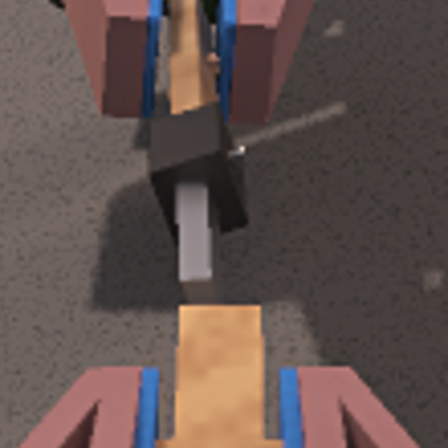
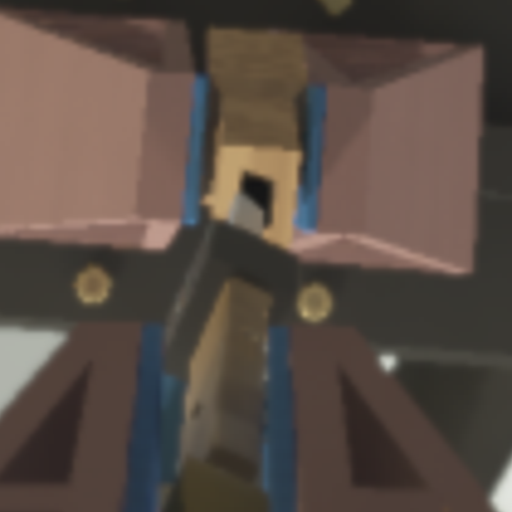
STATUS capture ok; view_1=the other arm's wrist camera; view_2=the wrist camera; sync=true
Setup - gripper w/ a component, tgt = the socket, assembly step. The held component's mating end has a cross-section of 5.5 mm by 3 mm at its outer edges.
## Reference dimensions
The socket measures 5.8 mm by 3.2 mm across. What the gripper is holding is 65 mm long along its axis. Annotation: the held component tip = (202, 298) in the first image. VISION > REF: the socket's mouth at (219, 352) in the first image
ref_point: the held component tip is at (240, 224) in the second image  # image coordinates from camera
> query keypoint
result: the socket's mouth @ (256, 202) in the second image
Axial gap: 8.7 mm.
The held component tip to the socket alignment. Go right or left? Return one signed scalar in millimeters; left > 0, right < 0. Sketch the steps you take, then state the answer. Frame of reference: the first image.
Tip at (202, 298), socket at (219, 352)
Gap along the axis ≈ 8.7 mm
Pushed straight in, it lands at (201, 360)
Its miss has a component of 18.5 px left
Scale that way ≈ 10.77 px/mm
Offset = 18.5 / 10.77 = 1.7 mm
So: -1.7
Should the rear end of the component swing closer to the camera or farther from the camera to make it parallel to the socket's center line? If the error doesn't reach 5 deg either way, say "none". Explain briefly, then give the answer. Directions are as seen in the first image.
Tip at (202, 298)
50 mm back along its center line: (191, 32)
If it were straight, that would be at (210, 31)
The difference has a component of 1.1 px farther from the camera
At about 7.19 px/mm, that's 1.1 / 7.19 = 0.2 mm
Its rear end leans asin(0.2 / 50) = 0° that way
So: none
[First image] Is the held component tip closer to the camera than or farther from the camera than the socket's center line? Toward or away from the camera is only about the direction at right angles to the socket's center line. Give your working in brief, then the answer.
The first image: tip at (202, 298), socket at (219, 352)
The second image: tip at (240, 224), socket at (256, 202)
Let g be the gap along the axis, d the offset away from the first image's camera, and s the offset to the right in the first image
s ≈ -1.7 mm
In the first image it looks 4.9 mm out along the axis: 0.63 g - 0.77 d - 0.01 s = 4.9
In the second image it looks 1.8 mm out along the axis: 0.32 g - 0.94 d + 0.14 s = 1.8
Solving: g = 8.7 mm, d = 0.8 mm
So: Farther
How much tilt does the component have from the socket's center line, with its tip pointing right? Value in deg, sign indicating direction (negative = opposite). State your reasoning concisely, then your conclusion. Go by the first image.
Tip at (202, 298)
50 mm back along its center line: (191, 32)
If it were straight, that would be at (210, 31)
The difference has a component of 18.4 px left
At about 8.04 px/mm, that's 18.4 / 8.04 = 2.3 mm
Its rear end leans asin(2.3 / 50) = 3° that way, so its tip points right
So: 3
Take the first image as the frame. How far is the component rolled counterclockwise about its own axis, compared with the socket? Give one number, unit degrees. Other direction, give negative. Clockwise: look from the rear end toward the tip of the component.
-19
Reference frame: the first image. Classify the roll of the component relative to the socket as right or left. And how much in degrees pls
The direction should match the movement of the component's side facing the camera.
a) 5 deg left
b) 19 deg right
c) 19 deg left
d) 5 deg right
c
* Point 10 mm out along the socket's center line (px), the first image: (220, 282)
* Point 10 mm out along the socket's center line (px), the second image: (258, 240)
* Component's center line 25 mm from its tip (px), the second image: (230, 332)
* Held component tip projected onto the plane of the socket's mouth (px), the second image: (238, 192)
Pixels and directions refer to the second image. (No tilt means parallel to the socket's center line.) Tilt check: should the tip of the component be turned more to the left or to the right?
left
